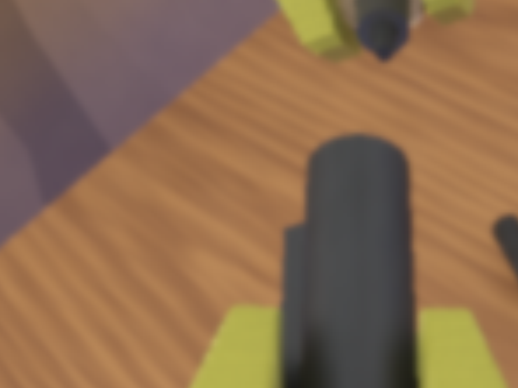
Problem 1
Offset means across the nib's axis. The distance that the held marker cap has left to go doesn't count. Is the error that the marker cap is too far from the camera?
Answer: Yes

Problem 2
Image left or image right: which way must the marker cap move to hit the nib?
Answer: Image right

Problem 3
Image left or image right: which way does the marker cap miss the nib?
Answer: Image left

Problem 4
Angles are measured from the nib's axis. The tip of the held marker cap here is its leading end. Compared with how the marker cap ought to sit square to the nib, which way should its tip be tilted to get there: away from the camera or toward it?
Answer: Away from the camera

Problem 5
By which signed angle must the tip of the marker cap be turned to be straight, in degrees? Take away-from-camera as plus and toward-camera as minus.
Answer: +16°
